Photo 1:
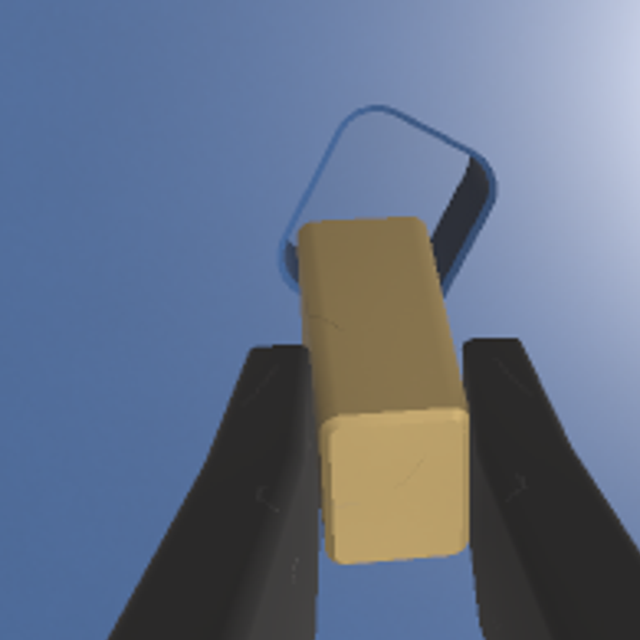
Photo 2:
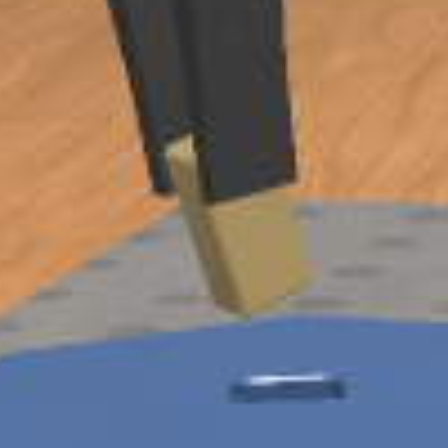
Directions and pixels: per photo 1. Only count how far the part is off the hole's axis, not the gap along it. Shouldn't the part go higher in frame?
Yes

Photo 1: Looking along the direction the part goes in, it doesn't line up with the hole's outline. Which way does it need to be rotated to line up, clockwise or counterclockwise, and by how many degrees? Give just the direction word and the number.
clockwise 30

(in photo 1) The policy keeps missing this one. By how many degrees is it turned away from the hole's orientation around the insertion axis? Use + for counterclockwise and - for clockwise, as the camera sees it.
30°

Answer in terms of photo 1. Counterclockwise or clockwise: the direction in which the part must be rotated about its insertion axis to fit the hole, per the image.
clockwise

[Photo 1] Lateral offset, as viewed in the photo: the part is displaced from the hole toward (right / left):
Left

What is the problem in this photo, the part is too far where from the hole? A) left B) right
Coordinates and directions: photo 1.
A

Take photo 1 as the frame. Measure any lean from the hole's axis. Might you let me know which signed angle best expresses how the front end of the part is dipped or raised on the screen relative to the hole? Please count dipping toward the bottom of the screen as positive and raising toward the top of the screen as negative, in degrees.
-18°

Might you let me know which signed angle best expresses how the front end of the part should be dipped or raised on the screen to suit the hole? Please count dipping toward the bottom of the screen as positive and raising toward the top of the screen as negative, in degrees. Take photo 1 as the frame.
+18°

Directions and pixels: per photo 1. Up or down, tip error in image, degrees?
Up 18°
